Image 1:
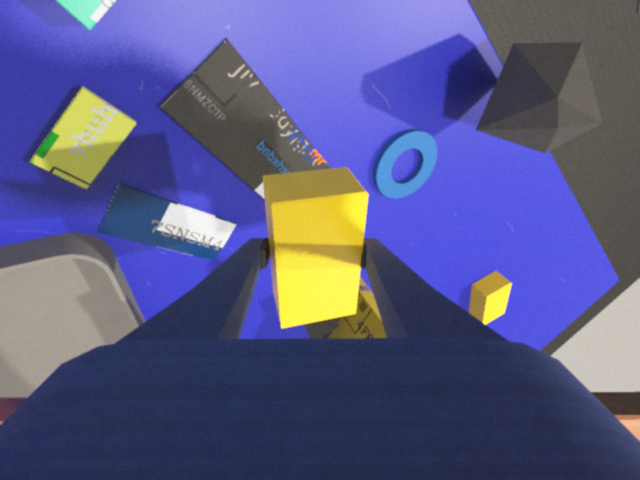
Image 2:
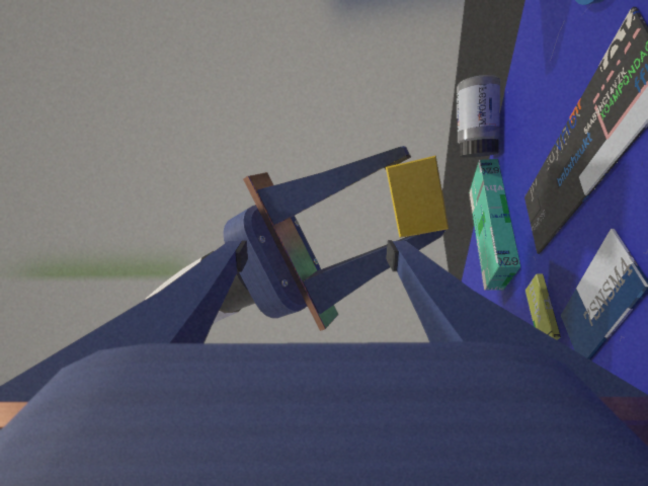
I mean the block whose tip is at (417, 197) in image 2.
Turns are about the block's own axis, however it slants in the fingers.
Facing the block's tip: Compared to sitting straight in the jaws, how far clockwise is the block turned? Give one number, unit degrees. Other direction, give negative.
14
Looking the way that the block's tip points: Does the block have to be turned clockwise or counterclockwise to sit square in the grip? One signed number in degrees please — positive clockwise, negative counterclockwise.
14
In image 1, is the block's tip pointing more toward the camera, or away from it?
Away
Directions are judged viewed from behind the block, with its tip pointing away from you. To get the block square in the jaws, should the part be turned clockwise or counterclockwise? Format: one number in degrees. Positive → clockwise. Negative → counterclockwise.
14
